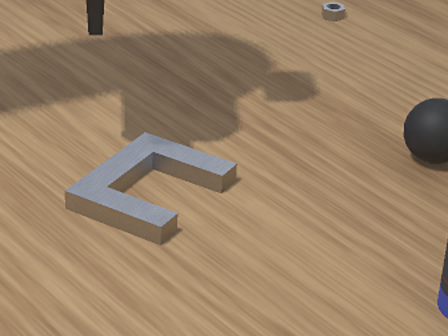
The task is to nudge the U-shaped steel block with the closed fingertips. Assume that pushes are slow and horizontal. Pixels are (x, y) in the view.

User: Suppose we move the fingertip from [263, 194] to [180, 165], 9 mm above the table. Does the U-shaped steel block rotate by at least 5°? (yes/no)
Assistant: yes
